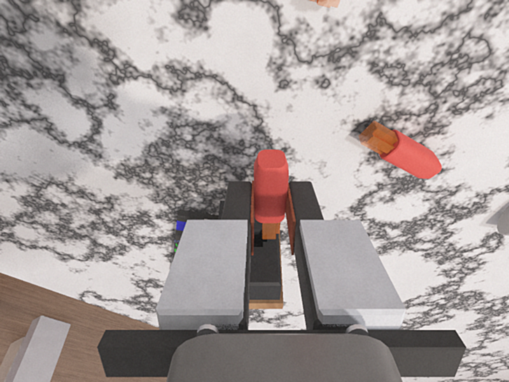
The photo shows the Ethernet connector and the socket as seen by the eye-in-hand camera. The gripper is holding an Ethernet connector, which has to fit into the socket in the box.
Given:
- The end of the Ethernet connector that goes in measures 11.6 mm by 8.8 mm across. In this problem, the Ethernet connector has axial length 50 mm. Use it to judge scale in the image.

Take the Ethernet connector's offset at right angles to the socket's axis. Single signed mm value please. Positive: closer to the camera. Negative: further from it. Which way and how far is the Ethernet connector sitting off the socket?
3

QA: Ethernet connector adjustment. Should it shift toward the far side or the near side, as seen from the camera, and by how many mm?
Far side, 3 mm

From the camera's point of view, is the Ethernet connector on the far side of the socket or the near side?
The near side

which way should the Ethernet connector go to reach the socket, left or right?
left

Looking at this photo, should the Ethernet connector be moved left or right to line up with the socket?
It should be moved left.
